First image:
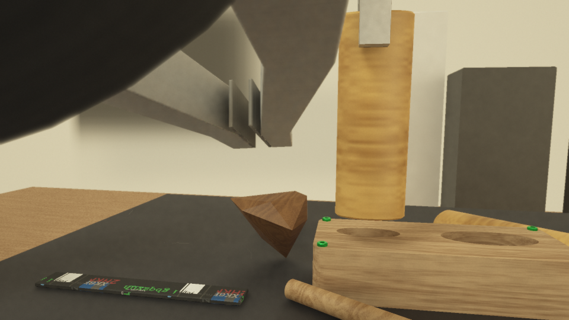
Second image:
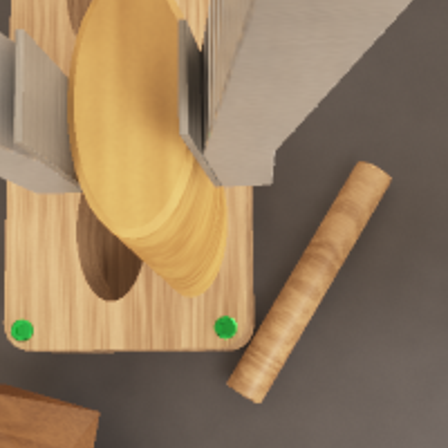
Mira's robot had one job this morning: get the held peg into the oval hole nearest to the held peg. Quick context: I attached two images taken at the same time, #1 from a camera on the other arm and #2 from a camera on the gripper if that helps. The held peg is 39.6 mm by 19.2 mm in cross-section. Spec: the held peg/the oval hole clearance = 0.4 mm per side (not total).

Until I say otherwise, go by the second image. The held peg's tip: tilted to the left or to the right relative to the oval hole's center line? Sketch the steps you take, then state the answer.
Tip at (190, 220)
50 mm back along its center line: (172, 183)
If it were straight, that would be at (158, 184)
The difference has a component of 13.7 px to the right
At about 4.79 px/mm, that's 13.7 / 4.79 = 2.9 mm
Its back end leans asin(2.9 / 50) = 3° that way, so its tip points to the left
So: Left
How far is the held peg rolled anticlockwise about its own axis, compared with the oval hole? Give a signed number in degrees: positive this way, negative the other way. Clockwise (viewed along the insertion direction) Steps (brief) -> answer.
Across its tip, its midline runs from (158, 221) to (222, 219)
Matched to the oval hole, that would run from (158, 221) to (222, 220)
So it's rolled about 0°
So: 0
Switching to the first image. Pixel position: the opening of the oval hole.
(367, 232)
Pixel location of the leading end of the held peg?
(369, 215)
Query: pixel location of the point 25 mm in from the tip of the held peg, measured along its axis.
(370, 173)
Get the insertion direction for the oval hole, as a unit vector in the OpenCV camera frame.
[-0.01, 0.99, 0.11]
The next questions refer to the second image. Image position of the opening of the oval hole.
(111, 228)
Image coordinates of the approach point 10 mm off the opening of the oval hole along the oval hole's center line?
(103, 223)
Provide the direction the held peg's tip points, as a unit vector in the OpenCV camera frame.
[0.06, 0.15, 0.99]
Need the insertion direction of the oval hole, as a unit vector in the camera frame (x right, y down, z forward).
[0.11, 0.15, 0.98]
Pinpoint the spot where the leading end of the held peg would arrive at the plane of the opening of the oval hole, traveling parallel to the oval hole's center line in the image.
(198, 230)
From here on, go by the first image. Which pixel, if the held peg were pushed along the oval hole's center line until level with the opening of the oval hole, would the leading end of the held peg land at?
(368, 243)
